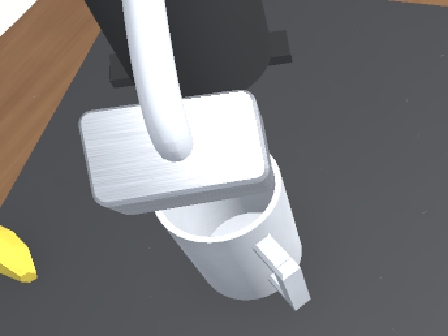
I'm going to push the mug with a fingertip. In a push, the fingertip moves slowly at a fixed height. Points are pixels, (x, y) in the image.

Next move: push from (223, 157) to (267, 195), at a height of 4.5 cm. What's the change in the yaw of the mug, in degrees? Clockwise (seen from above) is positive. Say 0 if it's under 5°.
19
